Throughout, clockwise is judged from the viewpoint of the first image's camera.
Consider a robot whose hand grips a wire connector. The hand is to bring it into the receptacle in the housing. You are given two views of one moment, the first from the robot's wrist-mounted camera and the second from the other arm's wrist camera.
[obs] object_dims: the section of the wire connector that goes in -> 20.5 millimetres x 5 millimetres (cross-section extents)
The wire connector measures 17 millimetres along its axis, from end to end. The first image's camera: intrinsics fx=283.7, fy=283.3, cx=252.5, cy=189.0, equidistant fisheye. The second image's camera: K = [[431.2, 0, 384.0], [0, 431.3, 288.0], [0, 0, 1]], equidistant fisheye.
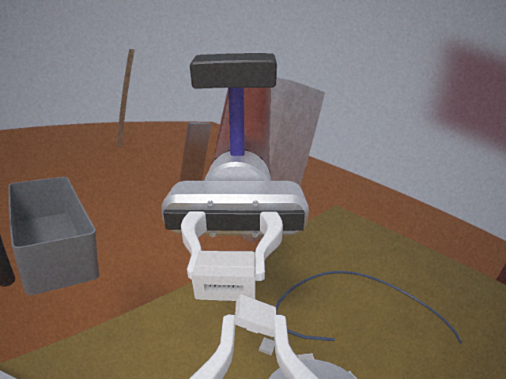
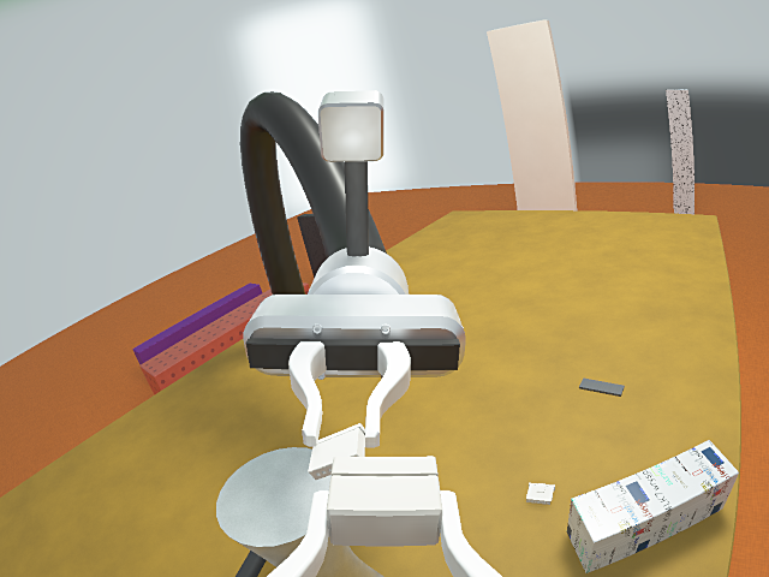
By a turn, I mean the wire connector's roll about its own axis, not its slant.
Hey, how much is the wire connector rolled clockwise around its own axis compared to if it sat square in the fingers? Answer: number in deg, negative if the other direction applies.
29

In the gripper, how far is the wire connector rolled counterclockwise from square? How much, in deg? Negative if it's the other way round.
-29
